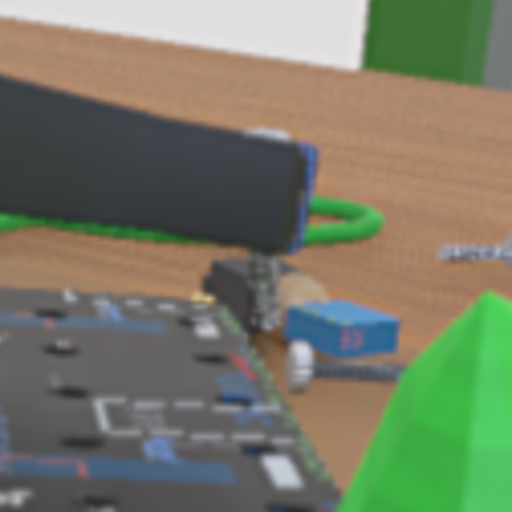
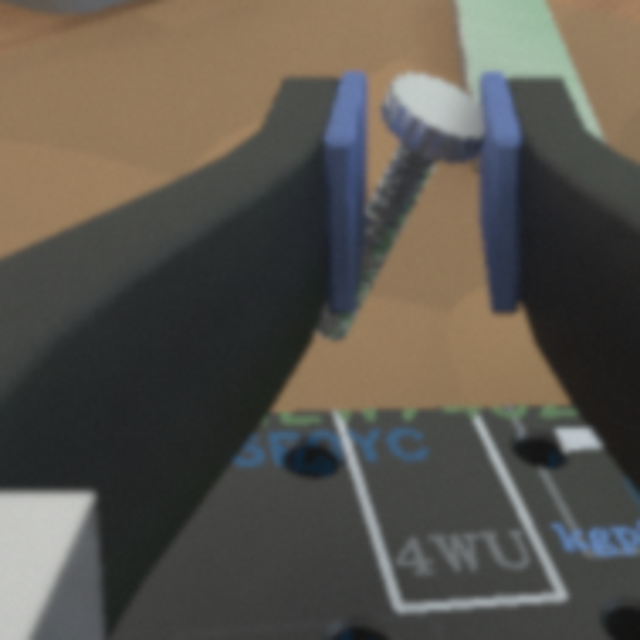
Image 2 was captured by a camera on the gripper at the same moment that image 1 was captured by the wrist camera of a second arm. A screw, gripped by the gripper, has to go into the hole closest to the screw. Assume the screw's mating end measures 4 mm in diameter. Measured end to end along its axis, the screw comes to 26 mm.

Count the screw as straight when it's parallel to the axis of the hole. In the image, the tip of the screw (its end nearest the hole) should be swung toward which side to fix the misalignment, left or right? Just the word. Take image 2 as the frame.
right

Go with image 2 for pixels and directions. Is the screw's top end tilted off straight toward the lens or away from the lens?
Toward the lens, 8 degrees.

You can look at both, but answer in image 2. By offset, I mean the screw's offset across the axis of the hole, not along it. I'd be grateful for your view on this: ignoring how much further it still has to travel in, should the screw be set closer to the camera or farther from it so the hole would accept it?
closer
